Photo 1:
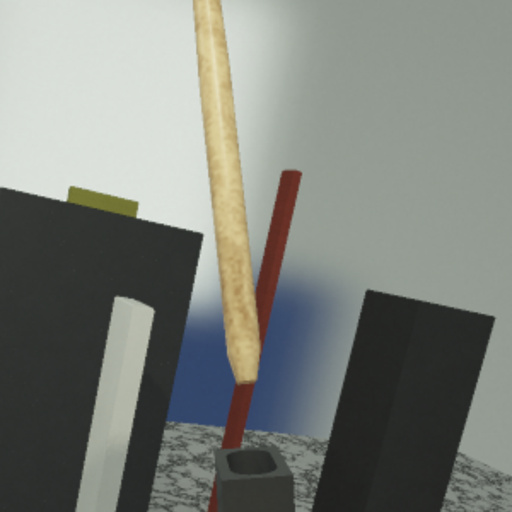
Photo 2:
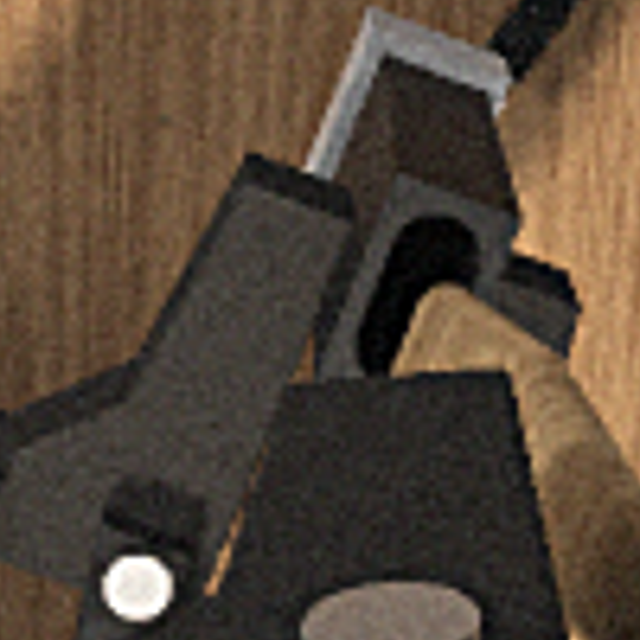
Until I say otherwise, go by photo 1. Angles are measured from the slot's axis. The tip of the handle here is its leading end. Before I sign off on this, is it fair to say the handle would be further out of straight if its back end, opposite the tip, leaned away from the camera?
Yes
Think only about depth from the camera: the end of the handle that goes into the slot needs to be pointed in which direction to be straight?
Away from the camera
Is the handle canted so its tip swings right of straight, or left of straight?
Right
